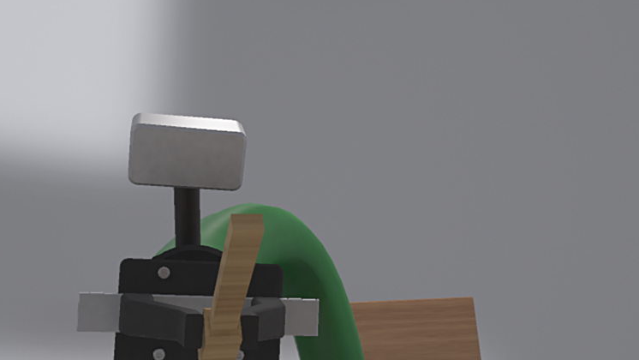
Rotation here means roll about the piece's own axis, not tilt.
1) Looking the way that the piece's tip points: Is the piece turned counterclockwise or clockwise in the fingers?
clockwise
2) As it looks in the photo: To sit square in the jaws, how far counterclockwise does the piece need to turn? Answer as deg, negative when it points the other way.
-4
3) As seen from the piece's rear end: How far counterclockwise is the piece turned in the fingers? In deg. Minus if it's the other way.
-4
